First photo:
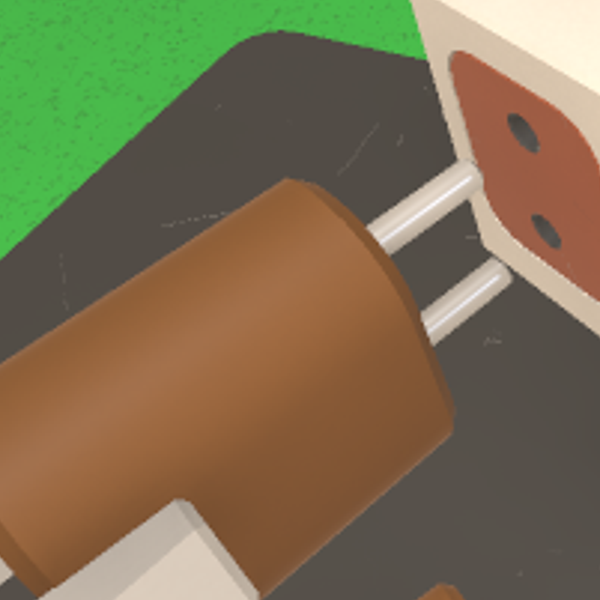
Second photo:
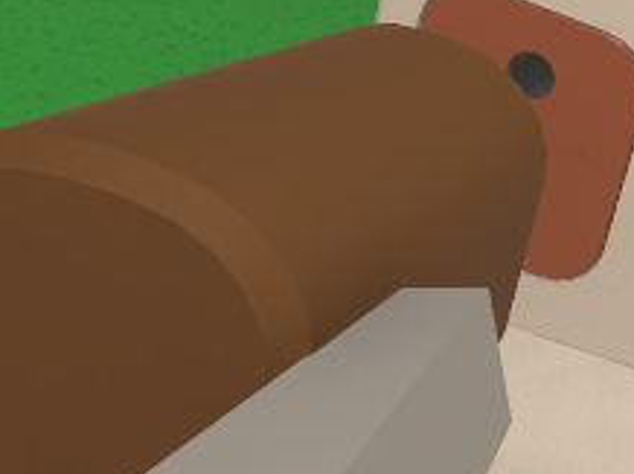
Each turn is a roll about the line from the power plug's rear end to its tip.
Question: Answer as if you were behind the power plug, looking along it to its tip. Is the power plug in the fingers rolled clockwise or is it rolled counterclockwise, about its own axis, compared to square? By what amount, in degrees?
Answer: Clockwise, 21°
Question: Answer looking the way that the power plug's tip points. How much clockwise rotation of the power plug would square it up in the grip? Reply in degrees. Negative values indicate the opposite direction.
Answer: -21
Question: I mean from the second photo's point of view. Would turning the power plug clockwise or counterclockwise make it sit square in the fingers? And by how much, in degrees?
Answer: Counterclockwise, 21°
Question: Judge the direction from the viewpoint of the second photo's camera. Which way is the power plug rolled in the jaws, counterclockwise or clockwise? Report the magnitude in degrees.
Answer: Clockwise, 21°
